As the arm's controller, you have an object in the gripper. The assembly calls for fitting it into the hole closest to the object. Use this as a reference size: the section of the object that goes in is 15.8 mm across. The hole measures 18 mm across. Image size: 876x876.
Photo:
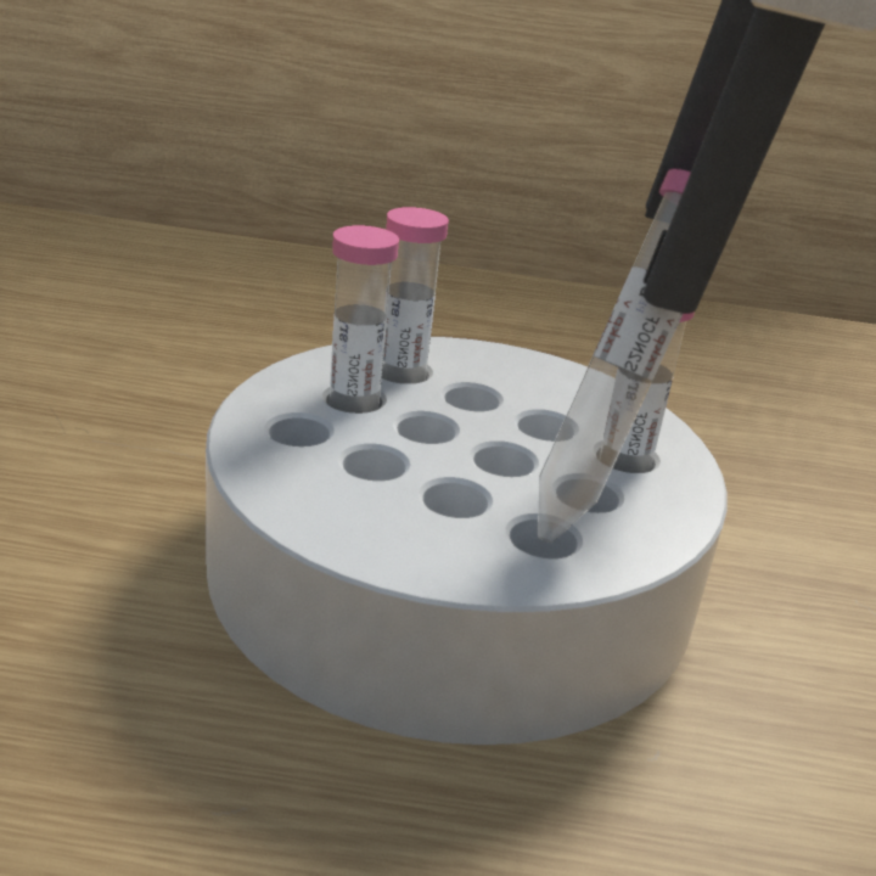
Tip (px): (544, 539)
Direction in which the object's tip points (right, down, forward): [-0.40, 0.91, 0.11]
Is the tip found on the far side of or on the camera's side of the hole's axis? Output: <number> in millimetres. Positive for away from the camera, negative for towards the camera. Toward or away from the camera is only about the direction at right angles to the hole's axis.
-8
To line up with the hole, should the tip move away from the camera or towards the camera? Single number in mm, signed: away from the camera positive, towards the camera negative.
8
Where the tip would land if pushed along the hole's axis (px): (542, 552)
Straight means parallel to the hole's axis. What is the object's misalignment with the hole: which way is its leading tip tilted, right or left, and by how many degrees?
Left, 13.4 degrees
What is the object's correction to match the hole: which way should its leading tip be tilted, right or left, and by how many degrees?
Right, 13.4 degrees
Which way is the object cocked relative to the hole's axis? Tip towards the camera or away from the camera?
Towards
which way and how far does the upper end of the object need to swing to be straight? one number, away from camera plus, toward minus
-25.0°
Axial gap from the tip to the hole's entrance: 4 mm
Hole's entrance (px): (544, 535)
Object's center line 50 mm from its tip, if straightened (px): (578, 361)
